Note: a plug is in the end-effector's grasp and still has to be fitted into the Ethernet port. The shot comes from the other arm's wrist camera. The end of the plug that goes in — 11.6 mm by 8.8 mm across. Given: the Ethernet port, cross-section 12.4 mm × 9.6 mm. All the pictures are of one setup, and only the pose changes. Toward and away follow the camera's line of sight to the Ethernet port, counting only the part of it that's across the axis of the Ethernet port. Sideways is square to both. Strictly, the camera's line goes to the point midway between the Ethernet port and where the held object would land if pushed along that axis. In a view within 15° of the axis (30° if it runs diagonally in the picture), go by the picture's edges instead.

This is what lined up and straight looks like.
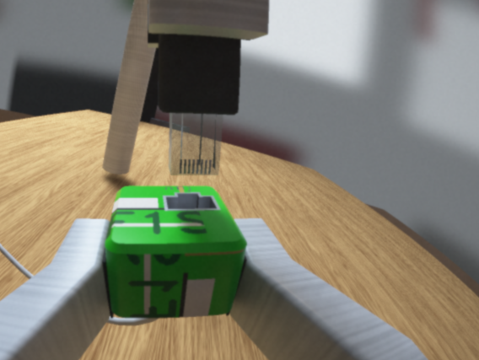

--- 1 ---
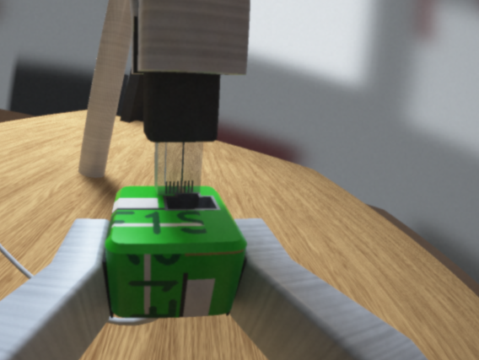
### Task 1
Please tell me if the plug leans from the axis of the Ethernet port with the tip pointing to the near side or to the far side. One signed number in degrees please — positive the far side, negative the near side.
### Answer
0
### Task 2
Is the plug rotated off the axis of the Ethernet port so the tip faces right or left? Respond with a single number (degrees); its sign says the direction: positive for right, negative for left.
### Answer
0
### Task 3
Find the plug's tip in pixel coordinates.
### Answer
(176, 190)
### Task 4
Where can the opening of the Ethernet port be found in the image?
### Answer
(190, 202)

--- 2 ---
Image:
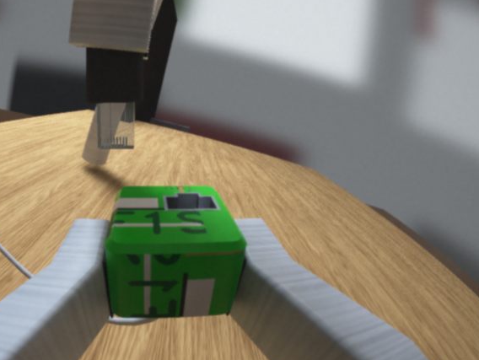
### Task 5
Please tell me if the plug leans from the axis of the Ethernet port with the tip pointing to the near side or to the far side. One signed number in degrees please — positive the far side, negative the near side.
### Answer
-2
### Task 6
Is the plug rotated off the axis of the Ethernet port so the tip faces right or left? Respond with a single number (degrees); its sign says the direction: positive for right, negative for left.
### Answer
0
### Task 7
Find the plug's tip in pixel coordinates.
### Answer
(116, 147)
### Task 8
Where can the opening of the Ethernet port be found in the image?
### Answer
(190, 202)

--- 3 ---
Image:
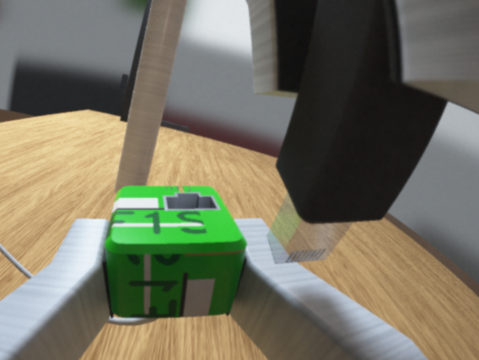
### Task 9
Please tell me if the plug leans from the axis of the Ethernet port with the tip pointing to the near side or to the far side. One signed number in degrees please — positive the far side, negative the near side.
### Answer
19
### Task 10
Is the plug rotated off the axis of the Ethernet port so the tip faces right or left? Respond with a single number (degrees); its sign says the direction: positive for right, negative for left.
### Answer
-8
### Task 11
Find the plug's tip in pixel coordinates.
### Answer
(296, 248)
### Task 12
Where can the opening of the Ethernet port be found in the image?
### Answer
(190, 202)

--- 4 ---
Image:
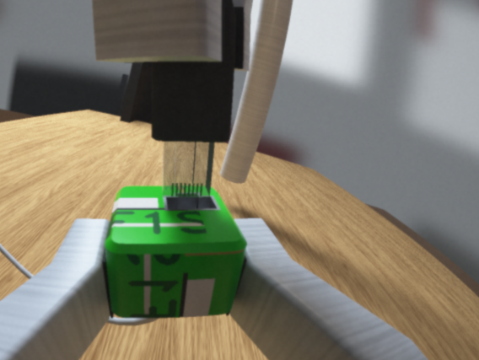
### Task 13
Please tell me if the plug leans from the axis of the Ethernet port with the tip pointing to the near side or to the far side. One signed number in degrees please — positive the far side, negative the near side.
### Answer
2
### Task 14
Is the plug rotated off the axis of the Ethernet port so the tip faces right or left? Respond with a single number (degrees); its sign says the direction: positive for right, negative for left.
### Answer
0
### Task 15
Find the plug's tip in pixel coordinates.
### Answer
(185, 192)
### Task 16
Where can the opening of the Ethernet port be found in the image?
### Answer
(190, 202)

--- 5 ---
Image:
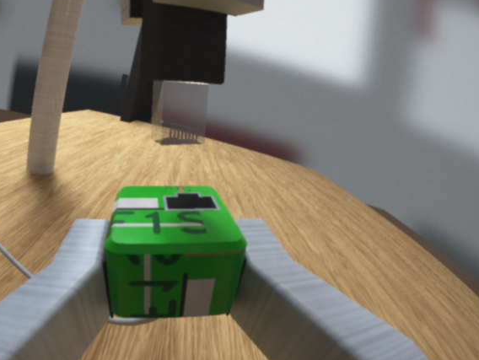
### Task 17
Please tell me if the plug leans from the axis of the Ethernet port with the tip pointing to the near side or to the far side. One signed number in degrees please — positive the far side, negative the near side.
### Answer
0
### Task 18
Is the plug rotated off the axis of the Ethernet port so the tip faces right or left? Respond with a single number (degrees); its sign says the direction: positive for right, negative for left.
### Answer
-2
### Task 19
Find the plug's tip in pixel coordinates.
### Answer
(177, 141)
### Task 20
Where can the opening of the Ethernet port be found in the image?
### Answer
(190, 202)

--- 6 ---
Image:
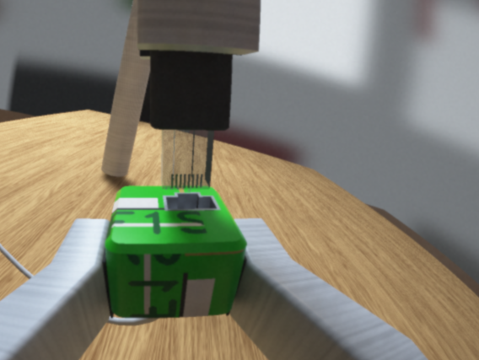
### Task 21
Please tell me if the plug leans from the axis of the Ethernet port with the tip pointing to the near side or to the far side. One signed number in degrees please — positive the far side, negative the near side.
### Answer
0
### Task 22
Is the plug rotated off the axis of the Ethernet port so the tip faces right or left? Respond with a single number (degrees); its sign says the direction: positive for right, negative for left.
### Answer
0
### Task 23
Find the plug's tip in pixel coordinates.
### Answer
(184, 184)
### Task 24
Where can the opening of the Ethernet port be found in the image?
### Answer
(190, 202)

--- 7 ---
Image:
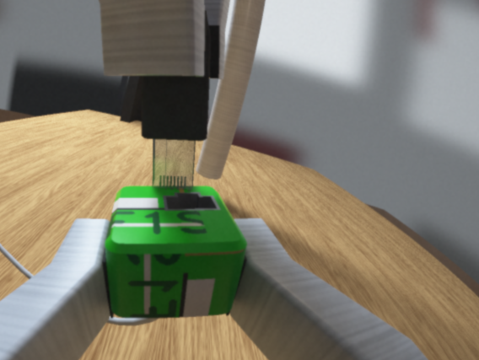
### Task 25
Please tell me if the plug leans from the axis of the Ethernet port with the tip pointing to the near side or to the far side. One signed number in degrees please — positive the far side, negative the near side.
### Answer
0
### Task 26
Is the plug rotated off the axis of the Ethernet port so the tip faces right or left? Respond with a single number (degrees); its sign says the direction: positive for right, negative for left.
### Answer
0
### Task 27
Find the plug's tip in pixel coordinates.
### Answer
(172, 184)
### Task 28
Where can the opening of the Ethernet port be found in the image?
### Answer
(190, 202)
